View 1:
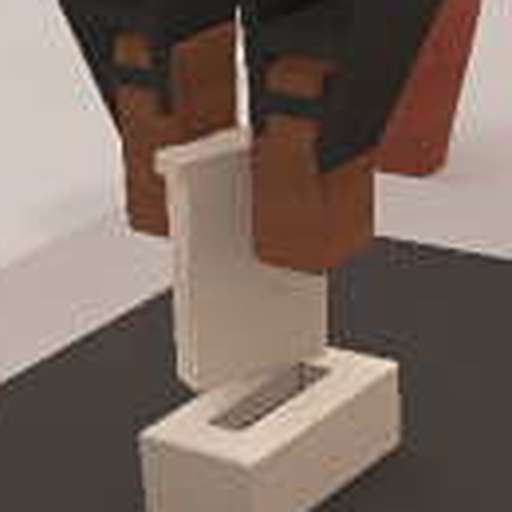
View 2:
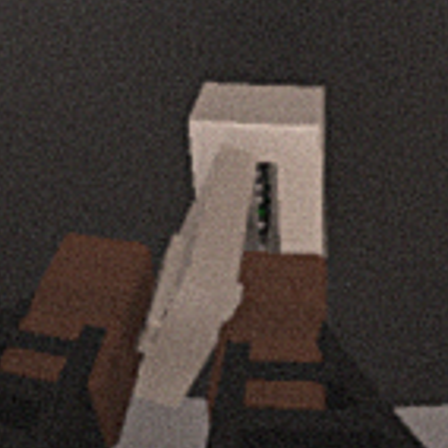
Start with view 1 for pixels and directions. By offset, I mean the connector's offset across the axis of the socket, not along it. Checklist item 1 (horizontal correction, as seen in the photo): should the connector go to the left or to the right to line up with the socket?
Right
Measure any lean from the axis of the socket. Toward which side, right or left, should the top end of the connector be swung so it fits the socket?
left
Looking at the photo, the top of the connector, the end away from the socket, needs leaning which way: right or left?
left
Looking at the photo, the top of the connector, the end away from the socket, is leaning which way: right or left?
right
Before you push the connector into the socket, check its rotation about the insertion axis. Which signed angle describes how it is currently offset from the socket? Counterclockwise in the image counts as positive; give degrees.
-23°
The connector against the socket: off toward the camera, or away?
away
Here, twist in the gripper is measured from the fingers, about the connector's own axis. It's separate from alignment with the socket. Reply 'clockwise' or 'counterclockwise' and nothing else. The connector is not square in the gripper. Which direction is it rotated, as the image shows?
clockwise
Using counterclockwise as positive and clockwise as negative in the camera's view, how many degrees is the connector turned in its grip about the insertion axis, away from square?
-23°
